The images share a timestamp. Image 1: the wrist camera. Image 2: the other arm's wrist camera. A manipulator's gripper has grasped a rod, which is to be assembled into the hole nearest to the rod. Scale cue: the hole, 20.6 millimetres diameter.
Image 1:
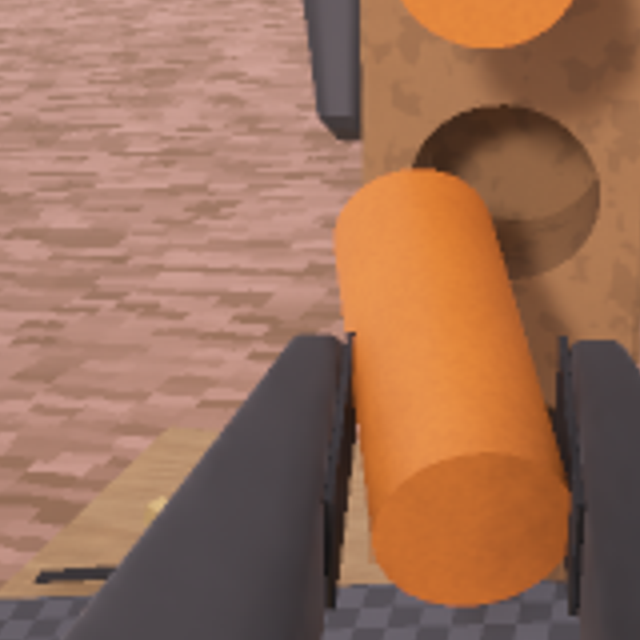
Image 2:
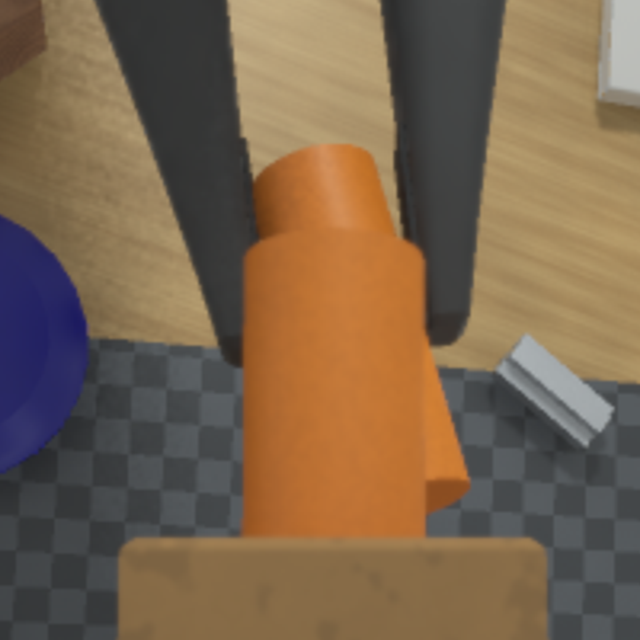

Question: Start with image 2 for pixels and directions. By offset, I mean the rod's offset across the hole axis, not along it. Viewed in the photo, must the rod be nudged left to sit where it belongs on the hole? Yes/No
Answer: Yes
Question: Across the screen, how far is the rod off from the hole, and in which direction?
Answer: 8.1 mm to the right
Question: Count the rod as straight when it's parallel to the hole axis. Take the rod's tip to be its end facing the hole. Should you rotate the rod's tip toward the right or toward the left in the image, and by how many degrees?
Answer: Toward the left, 15°
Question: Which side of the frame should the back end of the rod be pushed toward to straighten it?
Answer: Right
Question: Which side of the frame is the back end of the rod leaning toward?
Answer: Left
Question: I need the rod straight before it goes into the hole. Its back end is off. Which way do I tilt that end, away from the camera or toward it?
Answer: Toward the camera.
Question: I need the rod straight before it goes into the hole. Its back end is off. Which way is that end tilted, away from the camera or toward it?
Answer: Away from the camera.
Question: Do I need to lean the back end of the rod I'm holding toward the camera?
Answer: Yes.
